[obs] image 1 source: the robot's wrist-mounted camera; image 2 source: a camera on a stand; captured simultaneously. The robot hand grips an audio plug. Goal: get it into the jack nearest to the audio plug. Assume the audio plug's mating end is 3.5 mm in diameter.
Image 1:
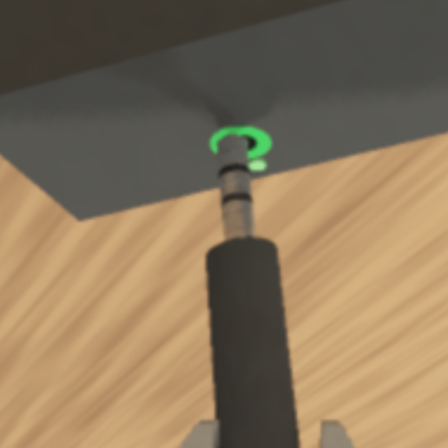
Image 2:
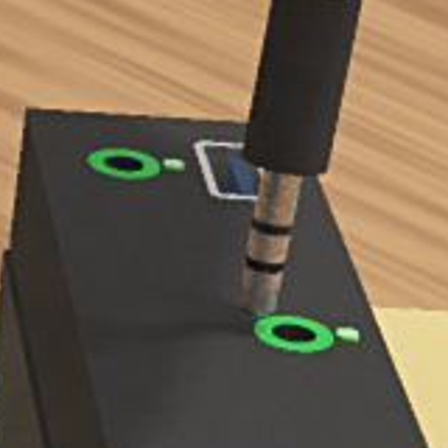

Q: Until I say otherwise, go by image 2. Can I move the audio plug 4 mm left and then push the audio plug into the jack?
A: No. That move goes the wrong way. Tilt the audio plug's back end 2° left and 6° closer to the camera, pivoting on its leading end. Move the audio plug 4 mm right. Then slide it straight in.
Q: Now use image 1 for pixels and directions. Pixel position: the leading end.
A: (231, 139)
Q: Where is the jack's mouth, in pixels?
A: (240, 143)
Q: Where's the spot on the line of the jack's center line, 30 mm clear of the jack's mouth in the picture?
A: (232, 407)
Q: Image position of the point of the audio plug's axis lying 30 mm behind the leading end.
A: (255, 411)
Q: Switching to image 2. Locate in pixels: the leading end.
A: (254, 311)
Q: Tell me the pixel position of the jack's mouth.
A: (293, 333)
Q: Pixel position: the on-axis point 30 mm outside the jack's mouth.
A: (345, 18)
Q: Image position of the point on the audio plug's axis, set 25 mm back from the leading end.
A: (308, 41)
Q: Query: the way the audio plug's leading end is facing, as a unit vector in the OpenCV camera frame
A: [-0.14, 0.92, 0.37]
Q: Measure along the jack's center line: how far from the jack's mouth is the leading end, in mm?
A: 2 mm
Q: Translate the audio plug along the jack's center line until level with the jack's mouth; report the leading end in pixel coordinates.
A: (251, 328)
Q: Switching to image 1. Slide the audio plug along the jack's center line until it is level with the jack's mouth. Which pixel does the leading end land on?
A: (231, 126)
